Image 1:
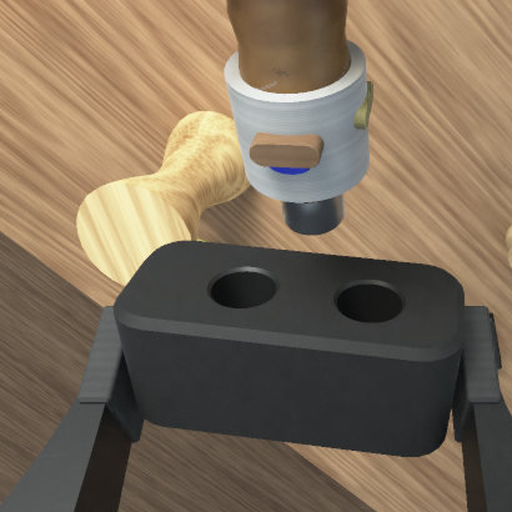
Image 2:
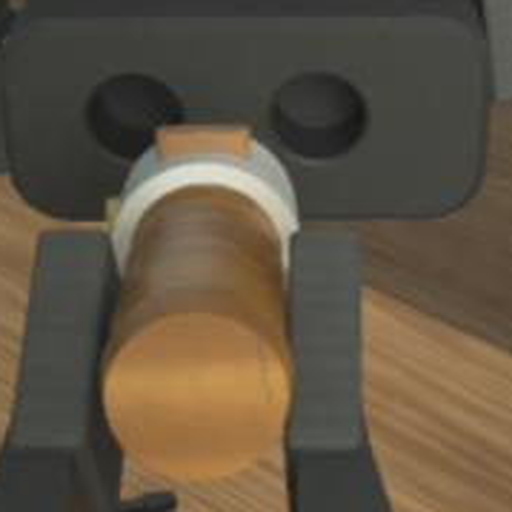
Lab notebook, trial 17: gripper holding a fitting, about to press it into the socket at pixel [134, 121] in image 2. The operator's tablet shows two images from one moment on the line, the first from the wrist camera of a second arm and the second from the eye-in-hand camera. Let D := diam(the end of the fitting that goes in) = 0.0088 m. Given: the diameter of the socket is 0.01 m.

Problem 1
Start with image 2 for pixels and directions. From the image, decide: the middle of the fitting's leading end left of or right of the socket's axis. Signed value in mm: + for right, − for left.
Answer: 8.9
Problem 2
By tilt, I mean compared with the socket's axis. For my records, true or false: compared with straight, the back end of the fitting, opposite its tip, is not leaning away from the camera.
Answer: True
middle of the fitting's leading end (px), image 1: [314, 215]
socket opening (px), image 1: [369, 300]
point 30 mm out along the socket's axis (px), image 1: [381, 102]
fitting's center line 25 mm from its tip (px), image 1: [292, 42]
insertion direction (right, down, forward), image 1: [-0.04, 0.79, 0.61]
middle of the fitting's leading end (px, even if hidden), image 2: [210, 187]
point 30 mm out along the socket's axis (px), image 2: [98, 260]
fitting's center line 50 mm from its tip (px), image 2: [197, 381]
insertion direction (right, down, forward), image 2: [-0.02, -0.52, 0.85]
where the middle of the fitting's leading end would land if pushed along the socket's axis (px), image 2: [218, 135]
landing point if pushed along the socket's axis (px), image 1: [314, 287]
